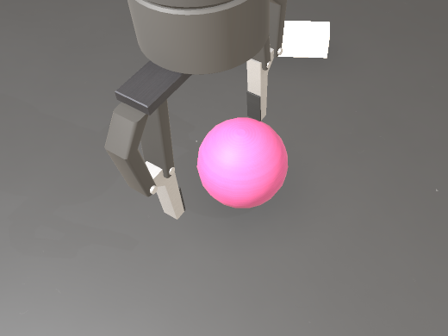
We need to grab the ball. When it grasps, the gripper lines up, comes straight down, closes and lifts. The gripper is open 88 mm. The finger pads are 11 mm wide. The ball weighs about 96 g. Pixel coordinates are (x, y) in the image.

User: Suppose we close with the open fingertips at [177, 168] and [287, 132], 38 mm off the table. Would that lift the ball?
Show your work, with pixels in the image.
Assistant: Way in: clear.
The fingers overlap it by 28 mm from their tips.
Width at the pads: 64 mm
Once gripped, the pads press on it about 15° from head-on.
Weight: about 96 g
Center of mass: [242, 162], 10 mm horizontally from the middle of where it's gripped
The pads can hold that.
Answer: Yes.
